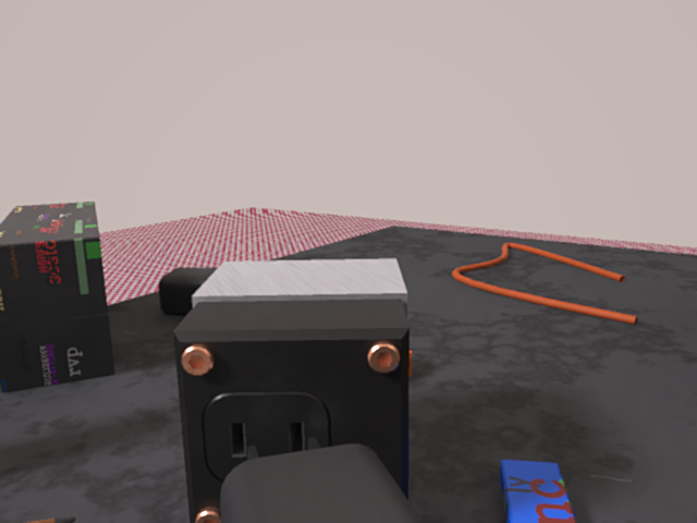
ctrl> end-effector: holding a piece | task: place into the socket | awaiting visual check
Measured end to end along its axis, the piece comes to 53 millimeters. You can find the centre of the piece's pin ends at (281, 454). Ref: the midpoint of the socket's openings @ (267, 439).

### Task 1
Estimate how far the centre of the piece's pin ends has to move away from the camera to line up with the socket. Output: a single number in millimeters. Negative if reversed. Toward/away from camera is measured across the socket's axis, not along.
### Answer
-0.2
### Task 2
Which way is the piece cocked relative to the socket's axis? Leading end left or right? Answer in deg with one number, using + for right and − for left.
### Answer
-18
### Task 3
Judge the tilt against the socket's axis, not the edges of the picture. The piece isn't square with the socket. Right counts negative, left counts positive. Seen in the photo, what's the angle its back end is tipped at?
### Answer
-18°
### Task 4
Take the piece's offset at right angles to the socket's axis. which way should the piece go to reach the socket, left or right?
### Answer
left
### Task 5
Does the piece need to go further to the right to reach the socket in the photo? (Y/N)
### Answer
N
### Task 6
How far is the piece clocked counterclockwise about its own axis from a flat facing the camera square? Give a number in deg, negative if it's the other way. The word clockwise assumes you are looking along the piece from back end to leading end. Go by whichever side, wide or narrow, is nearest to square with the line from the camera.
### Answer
-19
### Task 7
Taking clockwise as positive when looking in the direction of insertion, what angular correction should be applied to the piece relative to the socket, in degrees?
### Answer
-2°
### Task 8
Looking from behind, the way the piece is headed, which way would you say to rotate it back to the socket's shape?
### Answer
Counterclockwise.
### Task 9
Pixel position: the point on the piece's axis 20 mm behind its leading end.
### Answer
(305, 511)
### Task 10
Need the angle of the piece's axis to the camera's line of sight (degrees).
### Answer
33°
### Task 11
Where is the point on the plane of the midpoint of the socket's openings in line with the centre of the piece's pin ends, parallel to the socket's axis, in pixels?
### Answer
(283, 444)
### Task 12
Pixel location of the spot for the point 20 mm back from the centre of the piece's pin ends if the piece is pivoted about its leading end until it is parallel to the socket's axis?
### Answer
(268, 514)
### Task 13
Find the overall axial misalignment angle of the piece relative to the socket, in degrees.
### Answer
19°
